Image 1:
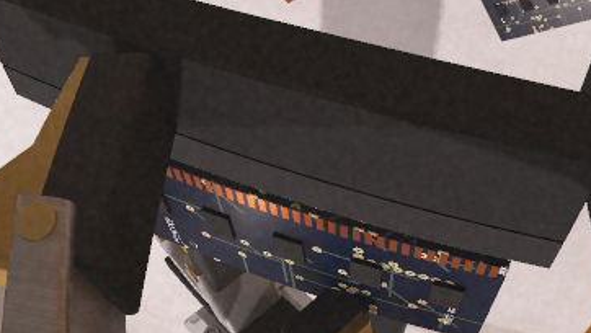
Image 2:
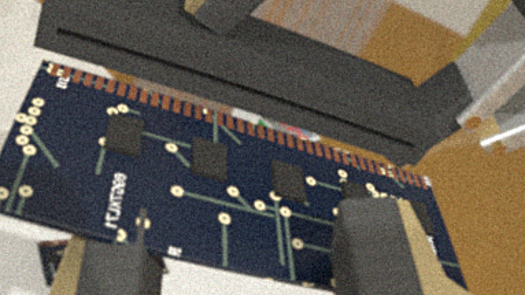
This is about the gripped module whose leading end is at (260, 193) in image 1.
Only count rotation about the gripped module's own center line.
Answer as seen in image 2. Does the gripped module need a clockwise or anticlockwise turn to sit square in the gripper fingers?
Anticlockwise
